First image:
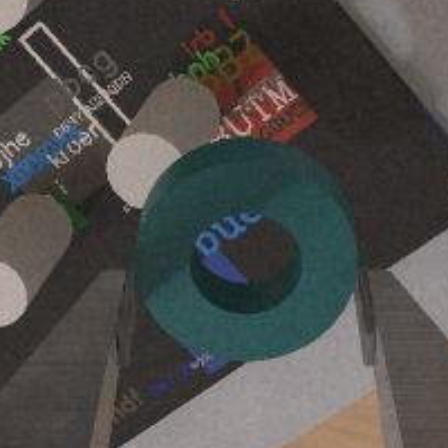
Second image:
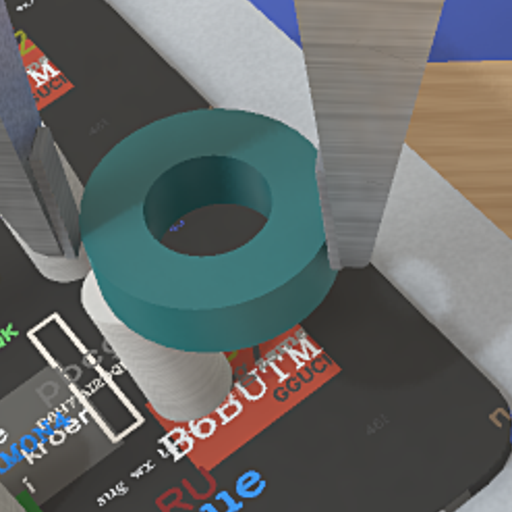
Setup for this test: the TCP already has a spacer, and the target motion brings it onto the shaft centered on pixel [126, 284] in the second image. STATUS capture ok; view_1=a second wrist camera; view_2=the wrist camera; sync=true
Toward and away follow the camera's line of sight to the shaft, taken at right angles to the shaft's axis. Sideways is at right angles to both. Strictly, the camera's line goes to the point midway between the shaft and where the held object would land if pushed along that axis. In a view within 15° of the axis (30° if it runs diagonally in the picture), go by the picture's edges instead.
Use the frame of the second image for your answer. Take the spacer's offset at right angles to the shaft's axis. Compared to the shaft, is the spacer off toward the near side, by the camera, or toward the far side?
Toward the near side, 10.6 mm.
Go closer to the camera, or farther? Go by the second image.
Farther.
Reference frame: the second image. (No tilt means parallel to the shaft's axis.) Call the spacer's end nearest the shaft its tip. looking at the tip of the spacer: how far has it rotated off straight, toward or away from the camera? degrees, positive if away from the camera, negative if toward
+5.4°
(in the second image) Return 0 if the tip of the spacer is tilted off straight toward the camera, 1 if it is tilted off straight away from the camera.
1
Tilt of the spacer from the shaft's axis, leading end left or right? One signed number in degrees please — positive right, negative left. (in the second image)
-9.0
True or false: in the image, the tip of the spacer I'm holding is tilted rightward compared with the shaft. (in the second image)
False
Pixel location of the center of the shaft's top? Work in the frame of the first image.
x=146, y=172
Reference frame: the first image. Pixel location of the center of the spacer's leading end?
x=246, y=235
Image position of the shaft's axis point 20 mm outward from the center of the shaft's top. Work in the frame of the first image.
x=103, y=241
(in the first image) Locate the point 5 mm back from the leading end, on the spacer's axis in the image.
x=246, y=253
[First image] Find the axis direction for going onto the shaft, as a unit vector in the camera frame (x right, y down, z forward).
[0.18, -0.40, 0.90]
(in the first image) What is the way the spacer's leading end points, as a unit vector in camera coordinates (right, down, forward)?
[0.00, -0.40, 0.92]
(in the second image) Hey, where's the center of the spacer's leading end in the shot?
x=219, y=252
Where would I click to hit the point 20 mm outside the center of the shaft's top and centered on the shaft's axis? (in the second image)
x=52, y=170
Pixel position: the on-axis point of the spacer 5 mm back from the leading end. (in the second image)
x=212, y=222
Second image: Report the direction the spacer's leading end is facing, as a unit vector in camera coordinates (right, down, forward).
[-0.02, 0.53, 0.85]
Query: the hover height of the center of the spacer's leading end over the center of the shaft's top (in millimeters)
8.8
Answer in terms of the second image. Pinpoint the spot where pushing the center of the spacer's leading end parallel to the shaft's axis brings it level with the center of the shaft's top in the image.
x=246, y=300
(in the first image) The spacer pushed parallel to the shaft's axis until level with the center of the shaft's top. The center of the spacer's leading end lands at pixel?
x=258, y=204
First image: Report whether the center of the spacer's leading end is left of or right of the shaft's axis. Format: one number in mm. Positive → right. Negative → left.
14.5
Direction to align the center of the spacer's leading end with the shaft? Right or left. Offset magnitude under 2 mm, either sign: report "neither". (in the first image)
Left
